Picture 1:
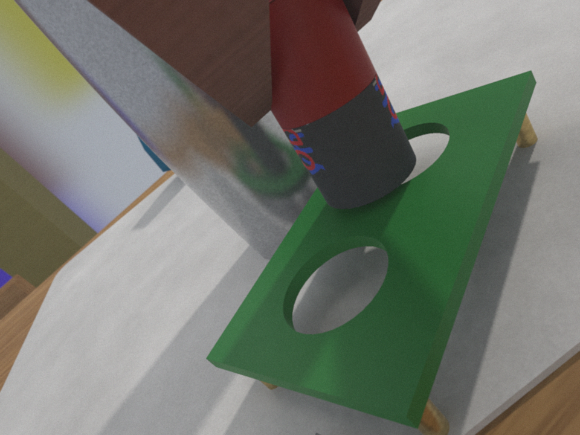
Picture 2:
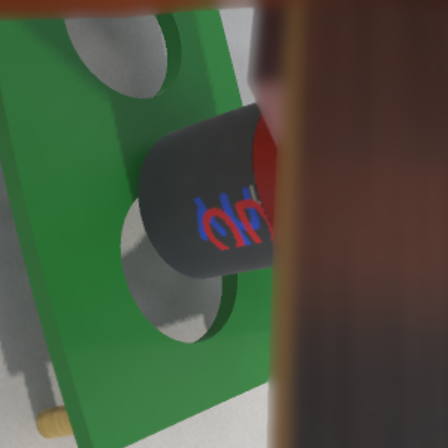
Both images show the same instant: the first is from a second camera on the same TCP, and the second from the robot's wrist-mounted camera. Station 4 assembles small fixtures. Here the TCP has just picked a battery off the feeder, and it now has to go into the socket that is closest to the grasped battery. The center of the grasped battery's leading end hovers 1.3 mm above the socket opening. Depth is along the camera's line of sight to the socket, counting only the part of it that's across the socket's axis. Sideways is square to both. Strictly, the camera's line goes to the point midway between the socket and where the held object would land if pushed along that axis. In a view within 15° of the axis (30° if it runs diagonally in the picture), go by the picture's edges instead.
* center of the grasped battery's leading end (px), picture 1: [369, 178]
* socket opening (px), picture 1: [400, 155]
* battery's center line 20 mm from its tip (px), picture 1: [334, 114]
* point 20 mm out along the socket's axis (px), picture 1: [362, 95]
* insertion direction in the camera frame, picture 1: [0.58, 0.69, 0.43]
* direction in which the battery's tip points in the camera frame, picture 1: [0.50, 0.76, 0.42]
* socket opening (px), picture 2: [183, 262]
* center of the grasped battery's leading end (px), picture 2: [195, 203]
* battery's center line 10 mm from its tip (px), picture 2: [238, 192]
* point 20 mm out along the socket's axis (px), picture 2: [277, 232]
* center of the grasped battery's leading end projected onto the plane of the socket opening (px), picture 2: [189, 206]
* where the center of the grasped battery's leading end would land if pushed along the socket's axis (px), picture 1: [372, 182]
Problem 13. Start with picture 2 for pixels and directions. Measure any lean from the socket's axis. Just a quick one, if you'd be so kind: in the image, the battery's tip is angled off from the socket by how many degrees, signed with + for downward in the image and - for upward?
-5°
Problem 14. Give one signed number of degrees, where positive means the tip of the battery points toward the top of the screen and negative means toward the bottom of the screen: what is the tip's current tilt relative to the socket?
5
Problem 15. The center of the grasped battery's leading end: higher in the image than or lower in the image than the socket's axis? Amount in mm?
9 mm higher
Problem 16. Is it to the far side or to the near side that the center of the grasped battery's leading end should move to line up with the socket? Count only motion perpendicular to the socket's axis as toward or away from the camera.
near side
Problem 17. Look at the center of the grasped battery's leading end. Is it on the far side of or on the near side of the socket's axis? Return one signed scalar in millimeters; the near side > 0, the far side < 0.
-6
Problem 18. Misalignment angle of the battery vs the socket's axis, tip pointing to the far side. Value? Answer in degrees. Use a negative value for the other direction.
4
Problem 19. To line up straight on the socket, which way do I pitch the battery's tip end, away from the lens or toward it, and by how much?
Toward the lens, 4°
